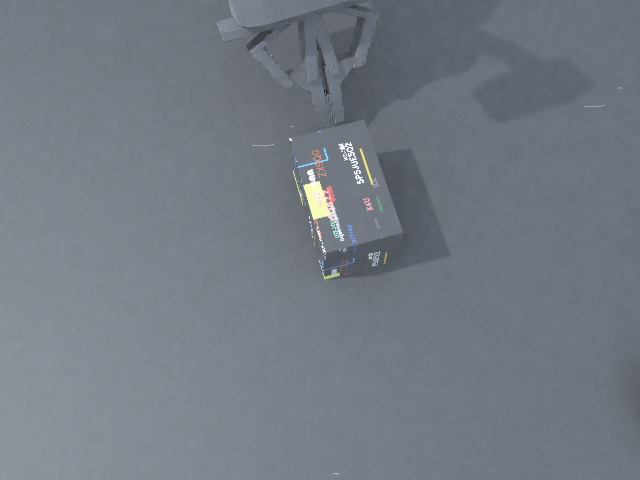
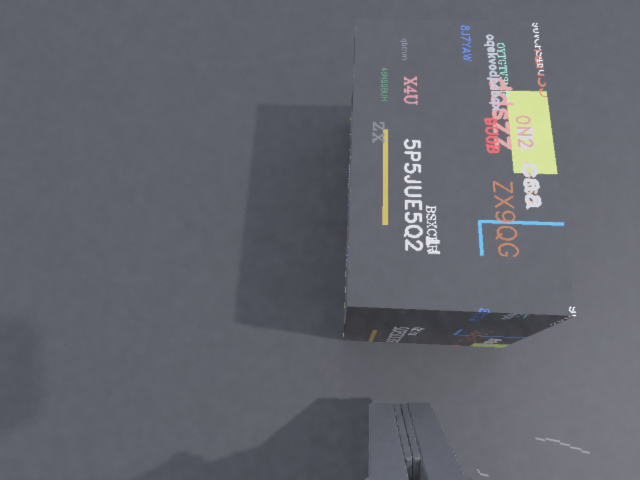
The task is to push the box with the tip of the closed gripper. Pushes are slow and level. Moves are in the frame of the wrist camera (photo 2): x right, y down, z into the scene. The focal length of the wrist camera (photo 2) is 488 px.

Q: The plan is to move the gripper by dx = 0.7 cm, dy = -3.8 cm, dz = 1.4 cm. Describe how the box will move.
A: It slides along with almost no turn.
